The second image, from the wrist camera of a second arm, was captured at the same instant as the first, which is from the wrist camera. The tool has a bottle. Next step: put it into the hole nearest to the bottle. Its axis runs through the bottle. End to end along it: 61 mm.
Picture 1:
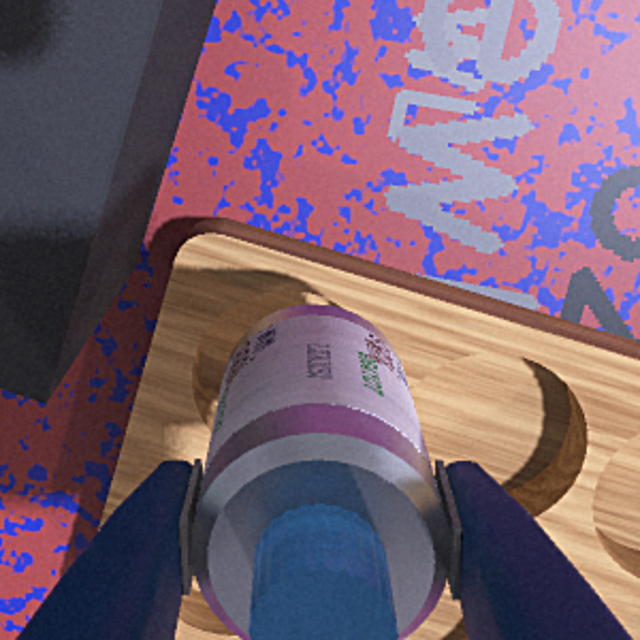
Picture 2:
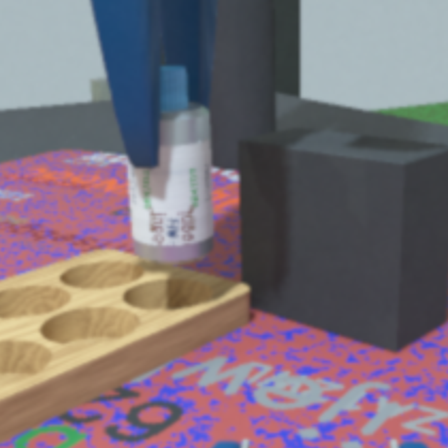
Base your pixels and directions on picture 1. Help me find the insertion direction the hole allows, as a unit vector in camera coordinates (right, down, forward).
[0.09, -0.28, 0.96]
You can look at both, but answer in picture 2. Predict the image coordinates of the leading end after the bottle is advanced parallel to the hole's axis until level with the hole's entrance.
(177, 300)
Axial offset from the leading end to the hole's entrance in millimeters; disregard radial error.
17.0 mm
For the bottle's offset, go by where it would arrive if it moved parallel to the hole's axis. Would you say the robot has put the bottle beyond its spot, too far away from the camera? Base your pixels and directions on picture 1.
No
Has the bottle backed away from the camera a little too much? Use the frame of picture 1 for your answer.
No
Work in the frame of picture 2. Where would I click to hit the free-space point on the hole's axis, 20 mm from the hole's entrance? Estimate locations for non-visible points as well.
(164, 239)
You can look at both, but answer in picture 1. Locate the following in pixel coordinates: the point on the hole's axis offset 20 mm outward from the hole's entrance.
(283, 431)
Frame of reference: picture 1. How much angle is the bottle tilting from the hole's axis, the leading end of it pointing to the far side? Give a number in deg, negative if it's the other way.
0.5
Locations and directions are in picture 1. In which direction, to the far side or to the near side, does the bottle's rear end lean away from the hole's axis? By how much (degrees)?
0.5 degrees to the near side
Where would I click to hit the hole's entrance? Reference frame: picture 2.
(167, 293)
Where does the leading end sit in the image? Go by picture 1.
(313, 386)
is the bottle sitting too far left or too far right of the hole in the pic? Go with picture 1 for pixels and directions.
too far right
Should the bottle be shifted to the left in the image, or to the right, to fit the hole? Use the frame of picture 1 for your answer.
It should be shifted to the left.
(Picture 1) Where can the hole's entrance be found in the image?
(286, 382)
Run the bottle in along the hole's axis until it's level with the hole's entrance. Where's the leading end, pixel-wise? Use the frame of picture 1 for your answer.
(313, 348)
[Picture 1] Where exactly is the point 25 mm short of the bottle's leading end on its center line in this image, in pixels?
(316, 459)
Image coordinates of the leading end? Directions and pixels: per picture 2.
(174, 253)
